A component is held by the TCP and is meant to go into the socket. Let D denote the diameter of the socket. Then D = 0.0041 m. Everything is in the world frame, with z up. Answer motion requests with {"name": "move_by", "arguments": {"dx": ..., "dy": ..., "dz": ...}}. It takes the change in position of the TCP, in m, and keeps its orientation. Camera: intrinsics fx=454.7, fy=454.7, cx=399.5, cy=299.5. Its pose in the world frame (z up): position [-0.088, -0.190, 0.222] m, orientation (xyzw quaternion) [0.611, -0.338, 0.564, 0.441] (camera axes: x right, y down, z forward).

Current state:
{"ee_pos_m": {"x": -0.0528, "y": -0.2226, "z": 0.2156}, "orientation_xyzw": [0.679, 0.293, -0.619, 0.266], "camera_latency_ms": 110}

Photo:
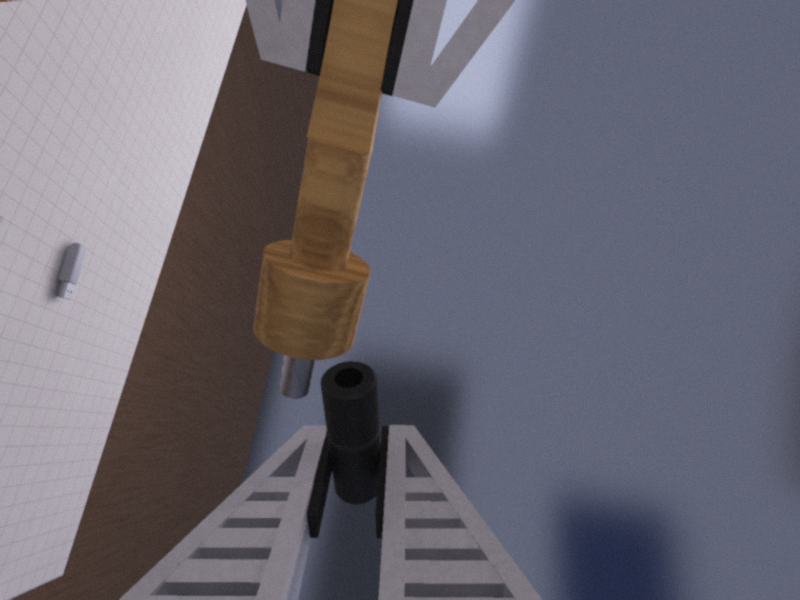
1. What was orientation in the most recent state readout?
[0.679, 0.293, -0.619, 0.266]
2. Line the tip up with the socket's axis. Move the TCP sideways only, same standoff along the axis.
{"name": "move_by", "arguments": {"dx": 0.0048, "dy": -0.0021, "dz": 0.0060}}
